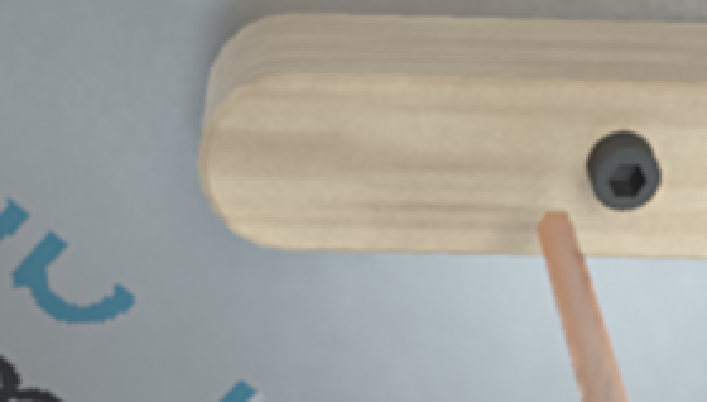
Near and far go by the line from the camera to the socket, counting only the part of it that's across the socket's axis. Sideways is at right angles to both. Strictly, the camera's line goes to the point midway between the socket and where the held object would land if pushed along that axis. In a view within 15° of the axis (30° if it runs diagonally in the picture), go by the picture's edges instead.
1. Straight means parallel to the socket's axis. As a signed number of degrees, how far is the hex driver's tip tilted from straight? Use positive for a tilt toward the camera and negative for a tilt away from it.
-1.5°

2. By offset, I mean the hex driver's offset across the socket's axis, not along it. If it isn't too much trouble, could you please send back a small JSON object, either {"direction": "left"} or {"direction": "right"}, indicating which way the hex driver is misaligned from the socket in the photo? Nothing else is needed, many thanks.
{"direction": "left"}

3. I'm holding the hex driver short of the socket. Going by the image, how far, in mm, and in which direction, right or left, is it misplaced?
8.9 mm, left

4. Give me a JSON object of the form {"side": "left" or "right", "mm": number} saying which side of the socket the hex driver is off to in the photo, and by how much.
{"side": "left", "mm": 8.9}
